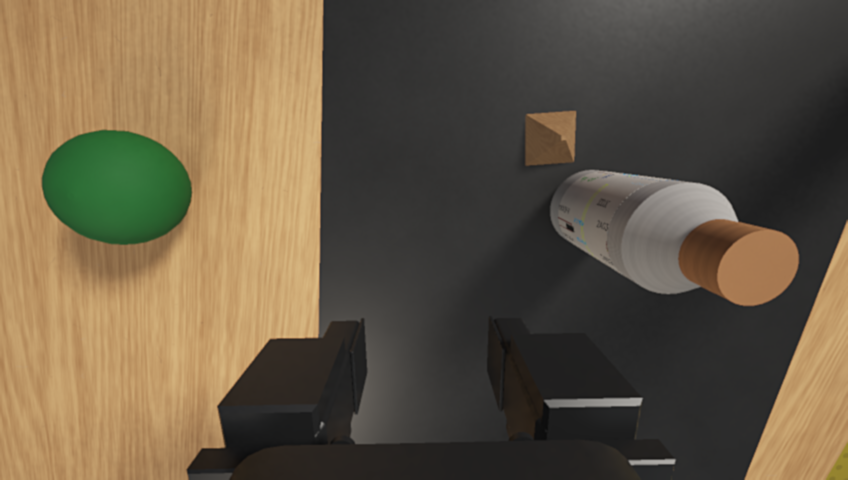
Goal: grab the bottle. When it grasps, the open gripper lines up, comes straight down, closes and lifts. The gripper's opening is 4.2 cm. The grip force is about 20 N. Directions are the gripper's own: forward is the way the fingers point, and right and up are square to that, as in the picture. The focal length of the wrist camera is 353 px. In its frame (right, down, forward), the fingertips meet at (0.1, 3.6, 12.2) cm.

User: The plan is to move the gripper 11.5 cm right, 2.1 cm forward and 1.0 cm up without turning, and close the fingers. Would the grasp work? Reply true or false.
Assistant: true
